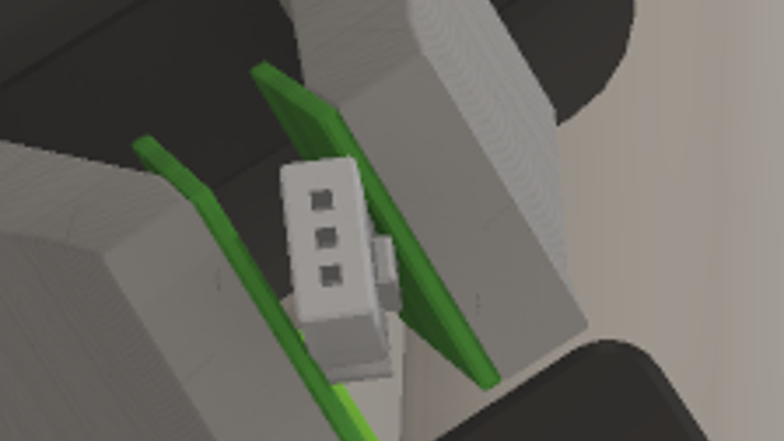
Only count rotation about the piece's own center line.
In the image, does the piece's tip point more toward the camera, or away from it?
Toward
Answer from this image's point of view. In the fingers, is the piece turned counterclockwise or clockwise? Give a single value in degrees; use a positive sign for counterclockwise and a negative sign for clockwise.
-25
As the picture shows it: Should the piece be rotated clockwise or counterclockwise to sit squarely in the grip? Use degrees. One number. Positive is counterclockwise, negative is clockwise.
25
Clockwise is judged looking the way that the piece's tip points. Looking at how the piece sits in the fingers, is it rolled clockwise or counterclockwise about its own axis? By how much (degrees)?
25° counterclockwise
